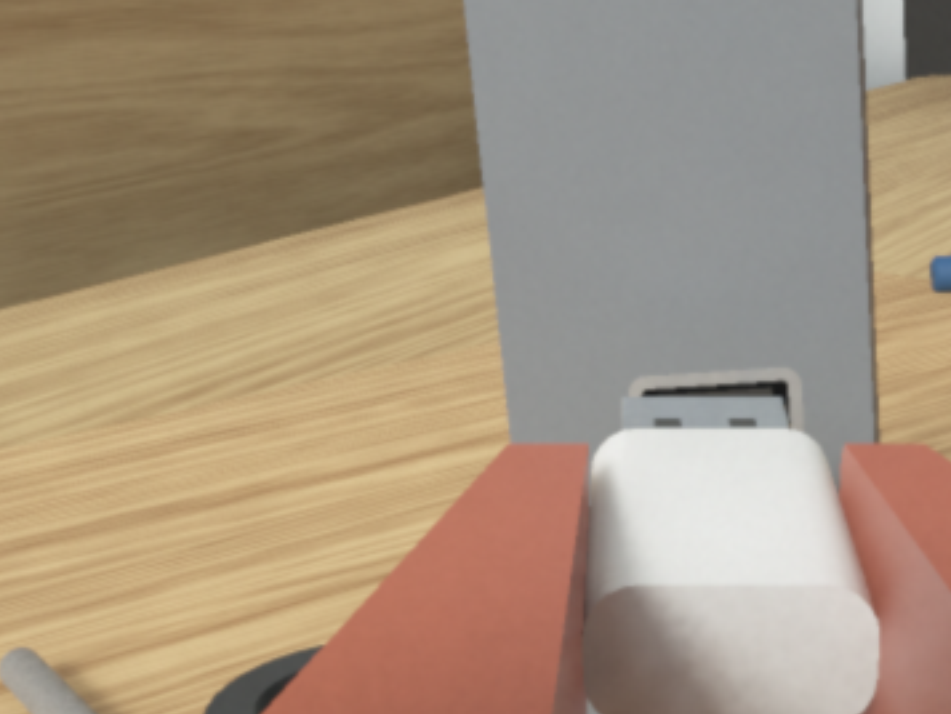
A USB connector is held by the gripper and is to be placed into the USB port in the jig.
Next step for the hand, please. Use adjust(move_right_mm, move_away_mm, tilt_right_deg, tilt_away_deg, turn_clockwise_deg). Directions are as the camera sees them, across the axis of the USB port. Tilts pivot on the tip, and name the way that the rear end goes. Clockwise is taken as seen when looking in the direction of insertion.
adjust(1.2, 3.4, -3, -4, -5)
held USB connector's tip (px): (701, 423)
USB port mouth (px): (716, 412)
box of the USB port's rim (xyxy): [640, 379, 791, 444]
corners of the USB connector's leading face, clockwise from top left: (620, 395), (782, 395), (780, 451), (620, 451)
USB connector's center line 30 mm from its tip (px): (724, 612)
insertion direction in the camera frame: [0.05, -0.26, 0.96]
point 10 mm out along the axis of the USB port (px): (717, 447)
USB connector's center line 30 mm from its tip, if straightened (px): (700, 575)
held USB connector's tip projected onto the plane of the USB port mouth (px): (701, 373)
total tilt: 5.1°
